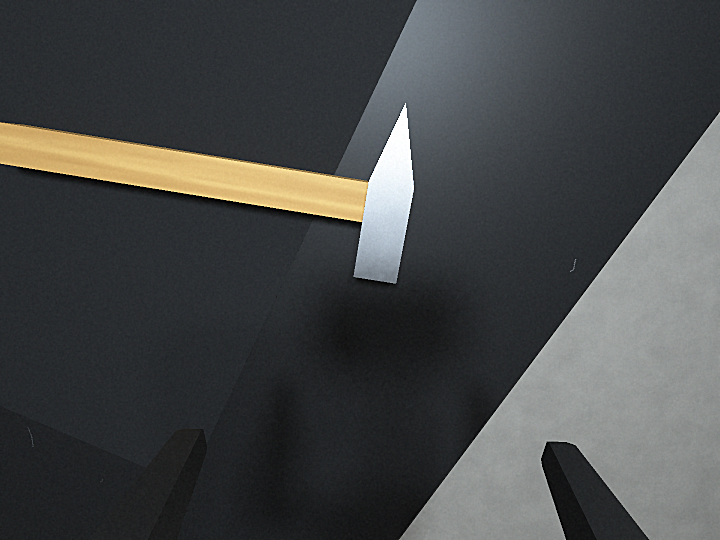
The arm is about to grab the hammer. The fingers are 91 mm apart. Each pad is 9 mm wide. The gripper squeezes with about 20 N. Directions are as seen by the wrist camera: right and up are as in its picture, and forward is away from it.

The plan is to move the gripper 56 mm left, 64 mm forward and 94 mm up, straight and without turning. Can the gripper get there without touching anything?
Yes.

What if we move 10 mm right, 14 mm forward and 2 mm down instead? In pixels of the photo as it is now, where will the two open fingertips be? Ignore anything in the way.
[255, 426] and [557, 437]

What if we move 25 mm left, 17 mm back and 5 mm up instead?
[70, 445] and [464, 459]

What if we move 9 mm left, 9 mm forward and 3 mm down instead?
[185, 437] and [500, 448]

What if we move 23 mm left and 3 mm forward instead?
[125, 433] and [454, 445]

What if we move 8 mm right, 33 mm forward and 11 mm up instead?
[261, 370] and [525, 378]

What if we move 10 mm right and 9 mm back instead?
[231, 452] and [599, 465]

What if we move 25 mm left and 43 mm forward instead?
[178, 393] and [425, 401]
